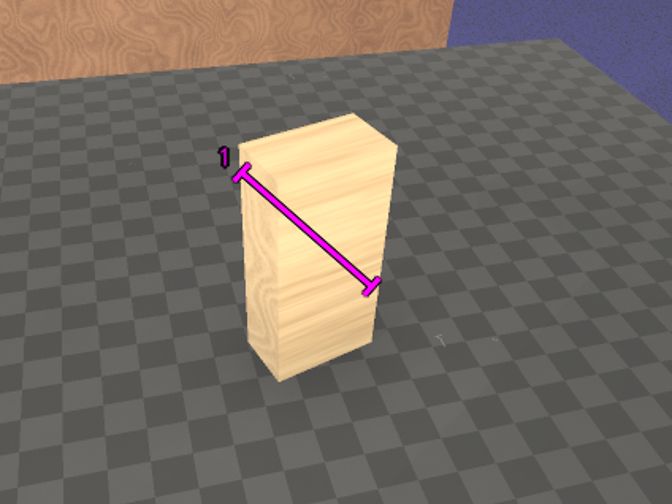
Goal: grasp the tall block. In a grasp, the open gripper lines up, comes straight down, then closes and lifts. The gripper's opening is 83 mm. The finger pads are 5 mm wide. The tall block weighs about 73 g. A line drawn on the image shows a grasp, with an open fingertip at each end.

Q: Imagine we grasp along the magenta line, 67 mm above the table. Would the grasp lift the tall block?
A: Yes.
